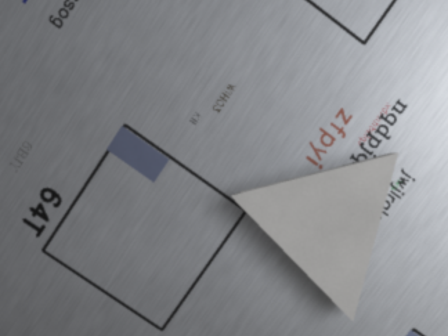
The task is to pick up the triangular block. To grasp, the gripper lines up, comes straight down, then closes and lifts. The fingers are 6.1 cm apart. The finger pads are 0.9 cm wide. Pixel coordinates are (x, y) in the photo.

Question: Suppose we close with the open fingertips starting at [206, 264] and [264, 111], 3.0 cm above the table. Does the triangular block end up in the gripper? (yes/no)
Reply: no
